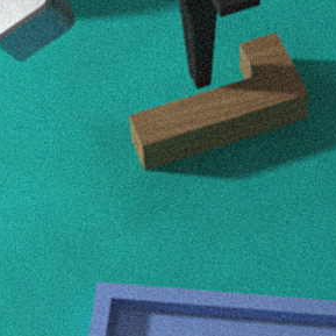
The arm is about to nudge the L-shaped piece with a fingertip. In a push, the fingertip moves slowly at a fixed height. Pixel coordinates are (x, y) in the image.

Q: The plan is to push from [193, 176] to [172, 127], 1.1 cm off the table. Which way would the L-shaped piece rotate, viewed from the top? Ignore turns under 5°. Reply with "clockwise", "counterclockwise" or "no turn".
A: clockwise
